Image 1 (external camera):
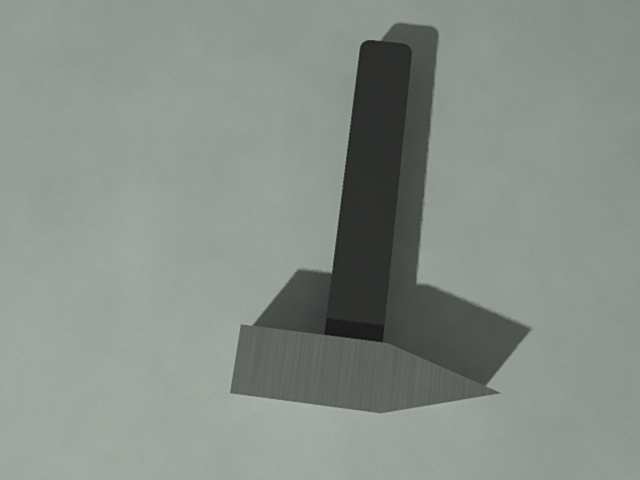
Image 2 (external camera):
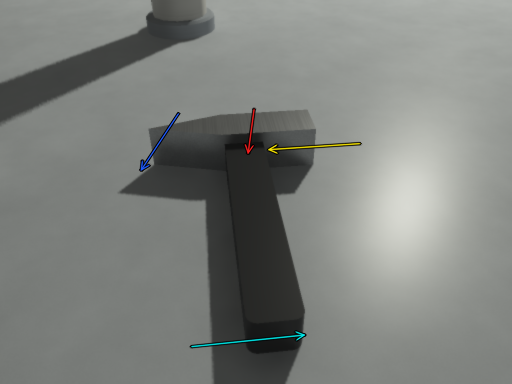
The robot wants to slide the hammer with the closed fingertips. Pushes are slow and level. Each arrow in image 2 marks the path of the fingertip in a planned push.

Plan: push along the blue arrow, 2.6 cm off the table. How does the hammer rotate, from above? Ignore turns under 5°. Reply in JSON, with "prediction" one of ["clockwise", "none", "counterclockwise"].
{"prediction": "counterclockwise"}
